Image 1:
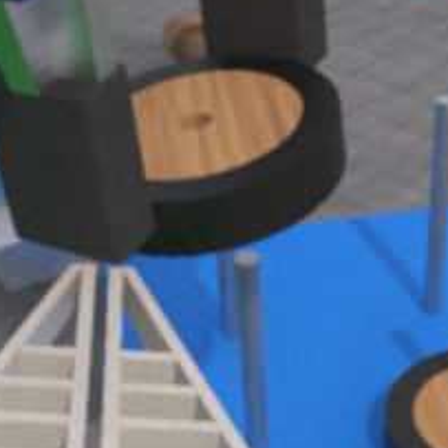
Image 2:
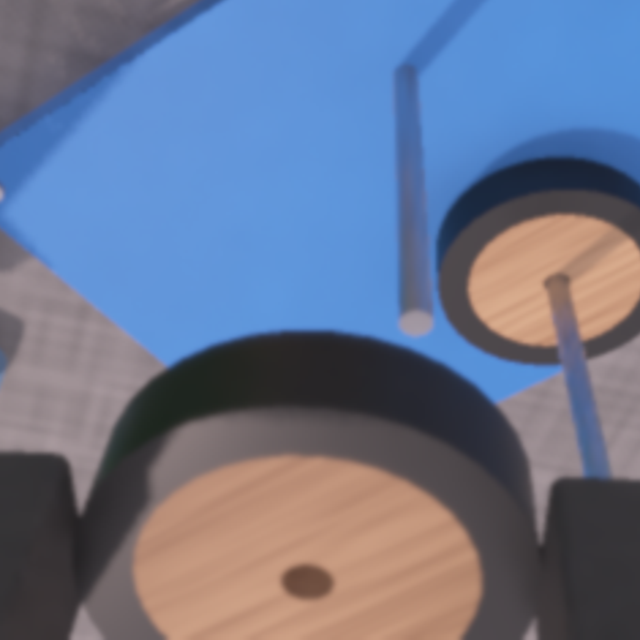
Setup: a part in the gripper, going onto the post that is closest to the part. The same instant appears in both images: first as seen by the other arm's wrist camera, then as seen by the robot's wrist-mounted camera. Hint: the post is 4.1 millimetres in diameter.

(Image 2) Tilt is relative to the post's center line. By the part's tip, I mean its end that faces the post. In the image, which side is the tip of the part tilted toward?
Right
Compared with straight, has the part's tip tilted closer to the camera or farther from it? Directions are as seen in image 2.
Farther from the camera.
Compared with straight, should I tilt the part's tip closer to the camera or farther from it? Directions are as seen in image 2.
Closer to the camera.
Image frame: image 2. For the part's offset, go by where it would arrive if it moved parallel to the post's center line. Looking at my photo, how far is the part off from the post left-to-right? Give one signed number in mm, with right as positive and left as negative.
-10.3 mm
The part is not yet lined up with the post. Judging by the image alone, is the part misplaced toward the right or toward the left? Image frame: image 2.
Toward the left
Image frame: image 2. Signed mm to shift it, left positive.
-10.3 mm
